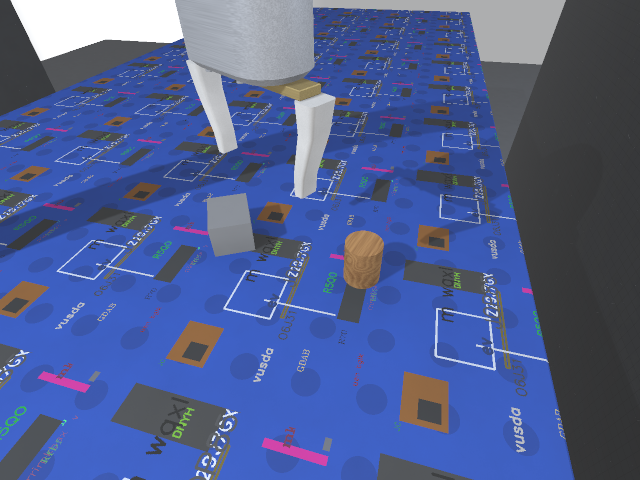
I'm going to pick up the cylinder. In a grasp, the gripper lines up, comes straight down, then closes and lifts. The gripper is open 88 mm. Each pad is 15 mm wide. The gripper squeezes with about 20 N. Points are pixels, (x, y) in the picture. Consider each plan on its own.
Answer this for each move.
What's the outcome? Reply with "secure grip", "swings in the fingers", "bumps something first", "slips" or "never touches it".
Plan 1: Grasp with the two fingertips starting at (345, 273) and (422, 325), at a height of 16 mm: bumps something first
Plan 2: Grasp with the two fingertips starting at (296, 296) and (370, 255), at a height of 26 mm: bumps something first
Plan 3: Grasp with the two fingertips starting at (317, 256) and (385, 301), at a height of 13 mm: slips
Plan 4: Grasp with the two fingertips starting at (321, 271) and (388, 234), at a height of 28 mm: secure grip
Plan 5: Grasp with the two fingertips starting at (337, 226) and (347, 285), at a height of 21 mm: slips
